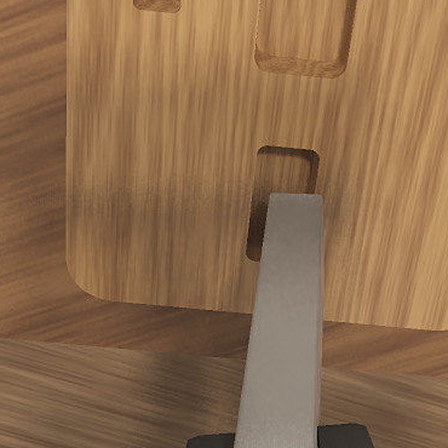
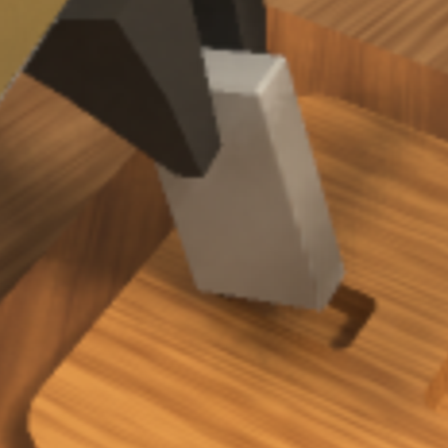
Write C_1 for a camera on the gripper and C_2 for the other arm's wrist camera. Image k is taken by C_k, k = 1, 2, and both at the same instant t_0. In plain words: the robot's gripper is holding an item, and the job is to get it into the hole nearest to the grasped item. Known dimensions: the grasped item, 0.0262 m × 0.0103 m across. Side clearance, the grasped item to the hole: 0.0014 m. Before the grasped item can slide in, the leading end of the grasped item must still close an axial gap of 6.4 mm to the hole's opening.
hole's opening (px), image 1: (281, 207)
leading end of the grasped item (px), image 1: (298, 237)
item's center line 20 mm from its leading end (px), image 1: (290, 331)
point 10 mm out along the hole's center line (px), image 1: (281, 238)
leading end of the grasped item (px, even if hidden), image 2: (271, 283)
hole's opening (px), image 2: (295, 295)
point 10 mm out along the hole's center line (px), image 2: (290, 260)
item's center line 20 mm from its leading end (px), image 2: (245, 198)
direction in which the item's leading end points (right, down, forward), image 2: [0.22, 0.85, 0.48]
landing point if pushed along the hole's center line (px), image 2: (274, 305)
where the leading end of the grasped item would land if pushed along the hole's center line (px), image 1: (297, 217)
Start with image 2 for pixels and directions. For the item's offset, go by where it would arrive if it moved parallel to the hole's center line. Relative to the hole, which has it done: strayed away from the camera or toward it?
toward
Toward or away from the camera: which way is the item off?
Toward the camera
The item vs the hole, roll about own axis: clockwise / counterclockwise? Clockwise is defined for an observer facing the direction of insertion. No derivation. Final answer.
counterclockwise
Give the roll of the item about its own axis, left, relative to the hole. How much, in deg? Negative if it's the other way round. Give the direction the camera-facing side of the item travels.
-8
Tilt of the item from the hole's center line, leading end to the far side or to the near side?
near side
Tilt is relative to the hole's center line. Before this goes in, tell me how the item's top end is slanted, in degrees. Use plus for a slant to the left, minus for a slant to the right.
+7°
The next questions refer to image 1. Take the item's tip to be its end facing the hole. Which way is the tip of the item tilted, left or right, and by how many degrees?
Right, 6 degrees
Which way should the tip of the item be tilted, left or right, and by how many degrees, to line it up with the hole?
Left, 6 degrees
